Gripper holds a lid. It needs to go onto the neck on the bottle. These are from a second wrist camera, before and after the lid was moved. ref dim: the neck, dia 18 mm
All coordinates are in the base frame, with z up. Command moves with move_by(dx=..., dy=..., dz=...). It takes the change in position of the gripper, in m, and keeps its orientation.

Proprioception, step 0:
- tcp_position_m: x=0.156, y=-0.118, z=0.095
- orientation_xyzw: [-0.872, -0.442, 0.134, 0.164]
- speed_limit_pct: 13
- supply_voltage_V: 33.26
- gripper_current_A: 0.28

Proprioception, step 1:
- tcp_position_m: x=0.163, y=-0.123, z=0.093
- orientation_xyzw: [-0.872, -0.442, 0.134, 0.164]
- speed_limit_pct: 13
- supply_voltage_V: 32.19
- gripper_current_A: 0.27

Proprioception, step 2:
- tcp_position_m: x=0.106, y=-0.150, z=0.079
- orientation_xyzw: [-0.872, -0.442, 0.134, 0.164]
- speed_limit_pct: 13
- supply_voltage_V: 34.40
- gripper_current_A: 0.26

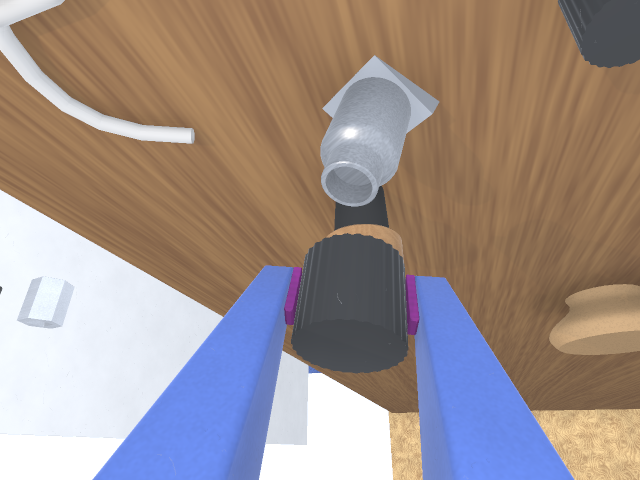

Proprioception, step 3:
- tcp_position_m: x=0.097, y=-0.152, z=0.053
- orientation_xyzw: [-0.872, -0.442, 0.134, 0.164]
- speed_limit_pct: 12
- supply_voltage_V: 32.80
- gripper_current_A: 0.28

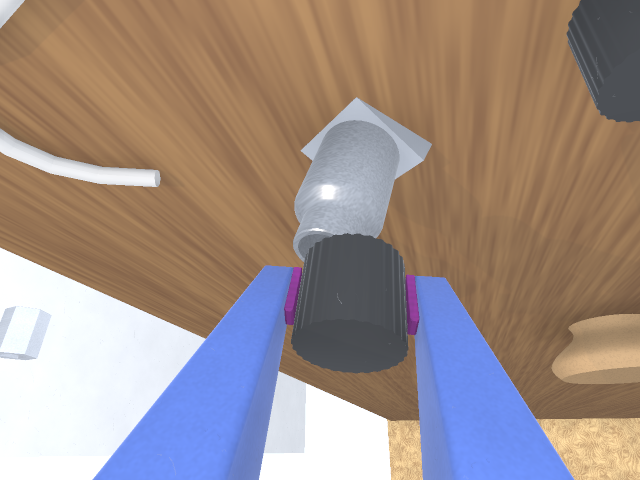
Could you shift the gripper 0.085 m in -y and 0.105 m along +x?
move_by(dx=0.105, dy=-0.085, dz=0.000)
